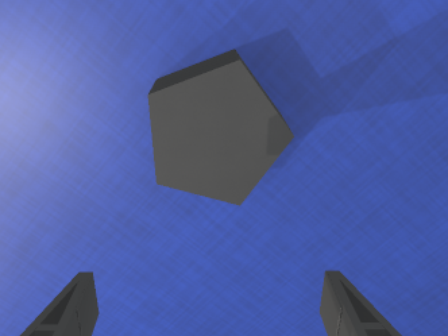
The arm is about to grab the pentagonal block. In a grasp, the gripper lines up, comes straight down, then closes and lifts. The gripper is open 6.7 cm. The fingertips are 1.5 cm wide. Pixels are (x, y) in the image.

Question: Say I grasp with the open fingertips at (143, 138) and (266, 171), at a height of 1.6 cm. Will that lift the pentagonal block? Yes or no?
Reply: Yes
